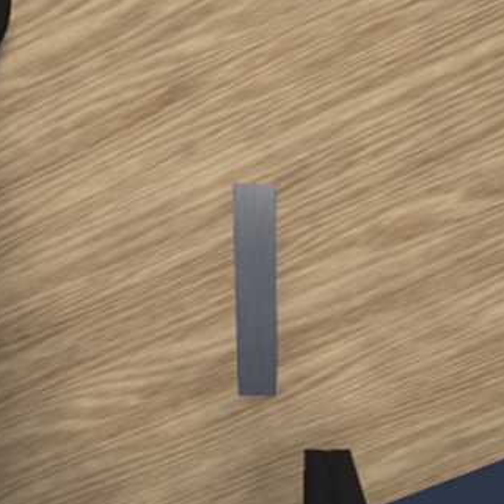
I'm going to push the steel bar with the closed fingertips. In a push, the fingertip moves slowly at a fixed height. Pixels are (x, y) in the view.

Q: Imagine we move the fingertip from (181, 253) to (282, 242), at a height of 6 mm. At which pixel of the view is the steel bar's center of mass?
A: (256, 293)

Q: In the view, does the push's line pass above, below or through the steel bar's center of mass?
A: Above it

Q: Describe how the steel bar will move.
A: It slides, and turns clockwise by about 25° (seen from above).
